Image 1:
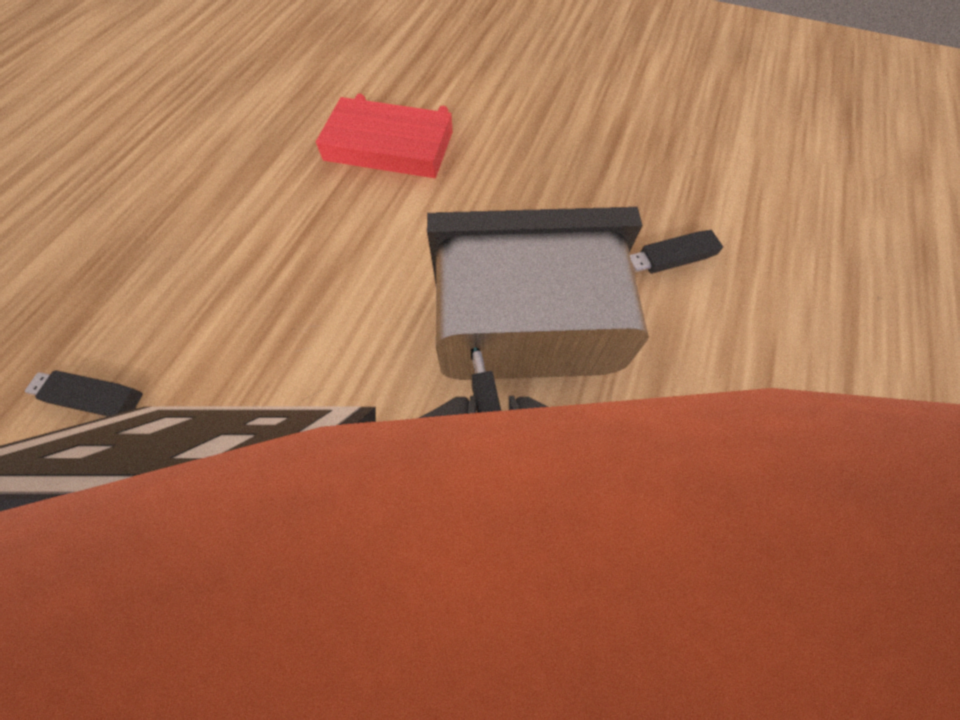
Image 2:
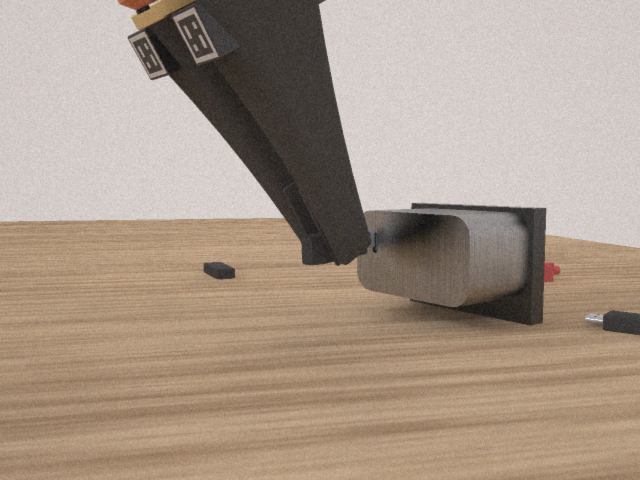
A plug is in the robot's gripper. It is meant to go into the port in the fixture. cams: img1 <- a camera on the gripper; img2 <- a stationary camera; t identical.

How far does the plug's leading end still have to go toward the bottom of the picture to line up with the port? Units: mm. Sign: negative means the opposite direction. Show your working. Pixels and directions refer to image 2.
Tip at (372, 237), port at (374, 242)
Gap along the axis ≈ 1.7 mm
Pushed straight in, it lands at (375, 237)
Its miss has a component of 5.4 px toward the top of the picture
Scale that way ≈ 2.41 px/mm
Offset = 5.4 / 2.41 = 2.2 mm
Final answer: 2.2
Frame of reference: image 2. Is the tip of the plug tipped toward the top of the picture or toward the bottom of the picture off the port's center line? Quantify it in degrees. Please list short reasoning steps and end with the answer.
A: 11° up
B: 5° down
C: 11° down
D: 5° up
Tip at (372, 237)
30 mm back along its center line: (322, 248)
If it were straight, that would be at (314, 241)
The difference has a component of 7.2 px toward the bottom of the picture
At about 2.61 px/mm, that's 7.2 / 2.61 = 2.8 mm
Its tail end leans asin(2.8 / 30) = 5° that way, so its tip points toward the top of the picture
Final answer: D
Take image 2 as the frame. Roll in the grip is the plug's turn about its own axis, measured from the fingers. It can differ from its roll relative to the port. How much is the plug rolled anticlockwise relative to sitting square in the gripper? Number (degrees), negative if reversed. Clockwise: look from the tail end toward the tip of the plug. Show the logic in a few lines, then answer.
Across its tip, its midline runs from (372, 227) to (372, 247)
Square in the fingers, that would run from (372, 227) to (373, 247)
So it's rolled about 1° clockwise
Final answer: -1
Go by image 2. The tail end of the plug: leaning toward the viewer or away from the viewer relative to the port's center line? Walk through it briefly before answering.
Tip at (372, 237)
30 mm back along its center line: (322, 248)
If it were straight, that would be at (314, 241)
The difference has a component of 7.1 px toward the viewer
At about 1.57 px/mm, that's 7.1 / 1.57 = 4.5 mm
Its tail end leans asin(4.5 / 30) = 9° that way, so its tip points away from the viewer
Final answer: Toward
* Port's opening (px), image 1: (475, 354)
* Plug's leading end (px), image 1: (476, 355)
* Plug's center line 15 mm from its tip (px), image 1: (487, 404)
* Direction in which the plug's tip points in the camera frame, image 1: [-0.20, -0.91, 0.35]
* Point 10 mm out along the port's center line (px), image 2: (356, 244)
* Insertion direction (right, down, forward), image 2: [0.80, -0.05, 0.60]
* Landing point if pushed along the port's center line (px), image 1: (476, 350)
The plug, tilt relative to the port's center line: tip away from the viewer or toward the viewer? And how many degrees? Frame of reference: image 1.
Toward, 4°
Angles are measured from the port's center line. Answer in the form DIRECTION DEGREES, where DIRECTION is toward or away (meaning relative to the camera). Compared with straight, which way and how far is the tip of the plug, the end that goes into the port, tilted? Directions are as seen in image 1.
toward 4
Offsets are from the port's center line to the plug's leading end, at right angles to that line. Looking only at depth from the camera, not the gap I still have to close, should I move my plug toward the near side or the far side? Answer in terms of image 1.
Toward the far side.
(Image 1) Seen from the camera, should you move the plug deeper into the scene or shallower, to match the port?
Deeper
